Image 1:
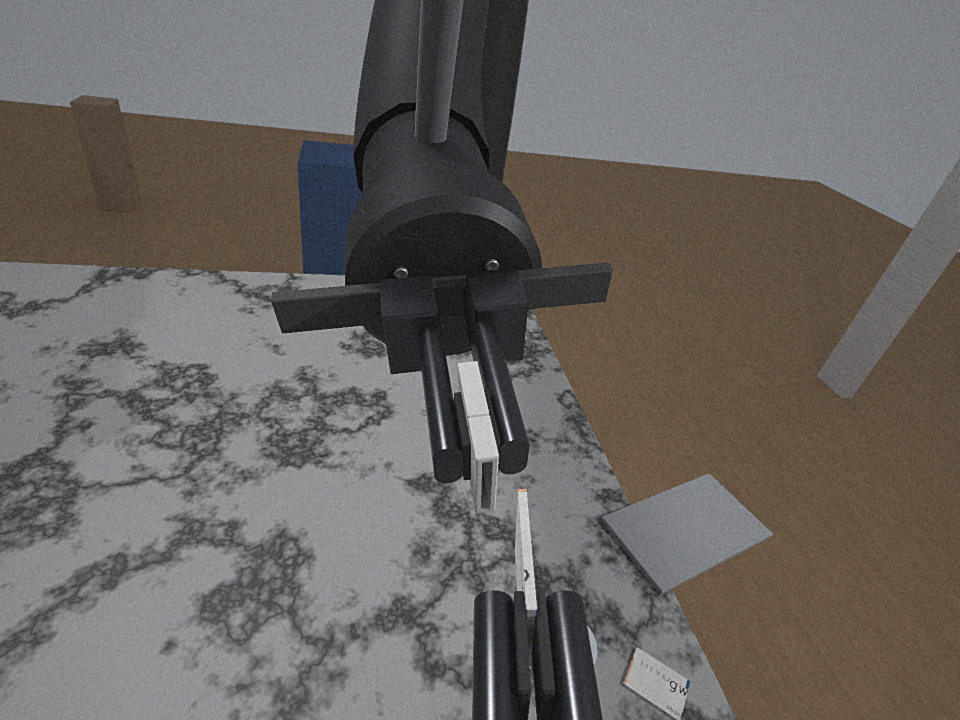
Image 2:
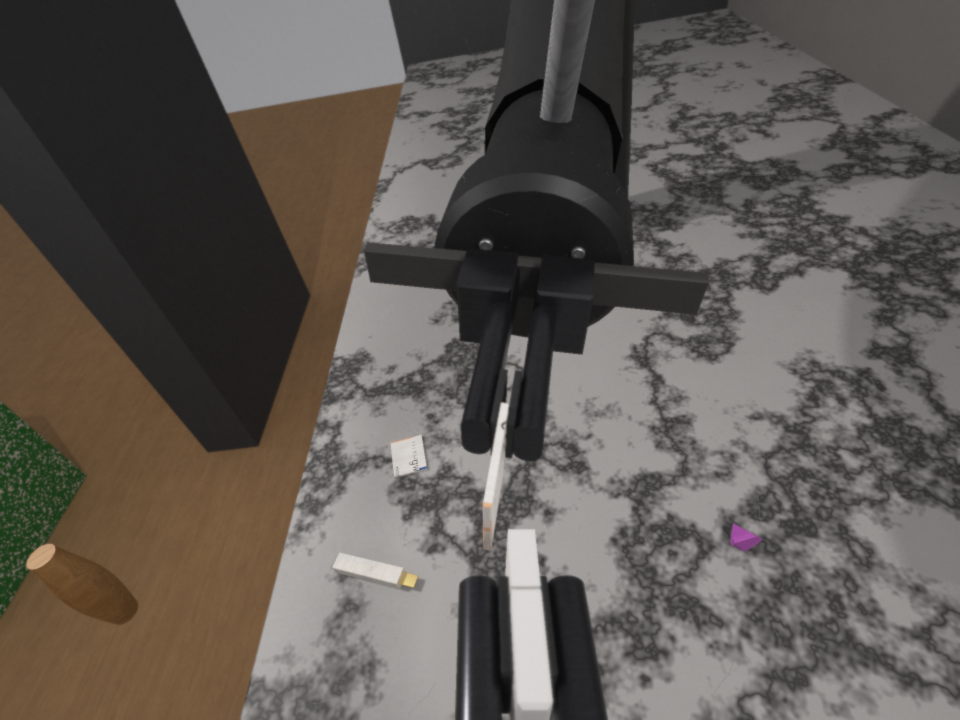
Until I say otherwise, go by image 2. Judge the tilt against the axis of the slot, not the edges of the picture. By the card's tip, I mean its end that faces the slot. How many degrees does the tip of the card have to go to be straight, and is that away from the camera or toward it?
10°, toward the camera
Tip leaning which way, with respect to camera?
Away from the camera.
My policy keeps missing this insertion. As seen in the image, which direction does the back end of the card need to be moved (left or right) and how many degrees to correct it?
Left, 10 degrees
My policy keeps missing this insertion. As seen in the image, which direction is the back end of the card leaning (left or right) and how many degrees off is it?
Right, 10 degrees
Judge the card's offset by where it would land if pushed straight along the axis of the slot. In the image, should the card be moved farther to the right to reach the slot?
Yes
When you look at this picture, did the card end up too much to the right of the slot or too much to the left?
left
